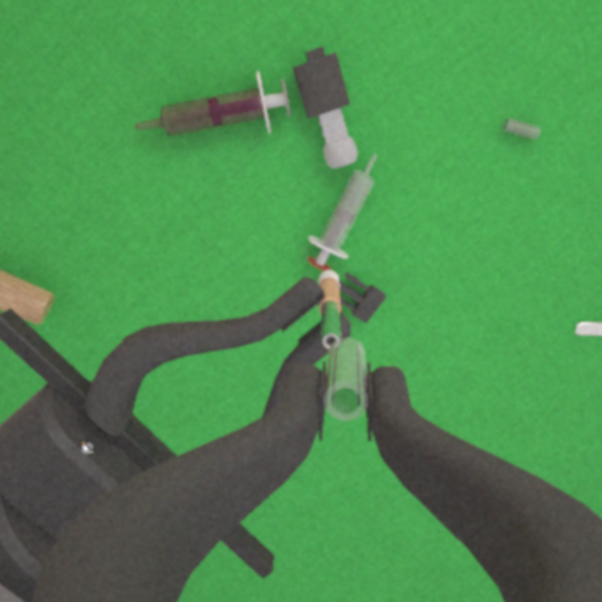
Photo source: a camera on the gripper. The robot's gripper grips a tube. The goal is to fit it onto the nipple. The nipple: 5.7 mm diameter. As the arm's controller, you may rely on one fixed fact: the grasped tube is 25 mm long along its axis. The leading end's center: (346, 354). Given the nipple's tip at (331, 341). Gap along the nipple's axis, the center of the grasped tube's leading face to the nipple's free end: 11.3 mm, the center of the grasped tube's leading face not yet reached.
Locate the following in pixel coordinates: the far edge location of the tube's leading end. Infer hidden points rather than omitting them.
(347, 371)

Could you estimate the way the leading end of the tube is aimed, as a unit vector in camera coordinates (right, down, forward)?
[0.05, -0.38, 0.92]

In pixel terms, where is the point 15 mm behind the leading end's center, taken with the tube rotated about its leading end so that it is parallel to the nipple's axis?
(349, 379)

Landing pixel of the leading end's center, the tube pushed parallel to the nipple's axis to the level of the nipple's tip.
(345, 338)

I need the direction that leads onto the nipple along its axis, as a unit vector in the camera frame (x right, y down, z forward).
[0.00, -0.37, 0.93]

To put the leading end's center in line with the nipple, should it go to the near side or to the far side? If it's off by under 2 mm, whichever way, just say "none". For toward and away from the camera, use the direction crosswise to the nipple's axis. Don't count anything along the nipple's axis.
none

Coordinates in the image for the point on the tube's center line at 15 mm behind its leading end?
(346, 379)

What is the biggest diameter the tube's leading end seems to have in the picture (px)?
37

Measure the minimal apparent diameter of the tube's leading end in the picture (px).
34

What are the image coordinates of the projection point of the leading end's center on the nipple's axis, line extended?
(331, 357)

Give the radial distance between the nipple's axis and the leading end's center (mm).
3.8
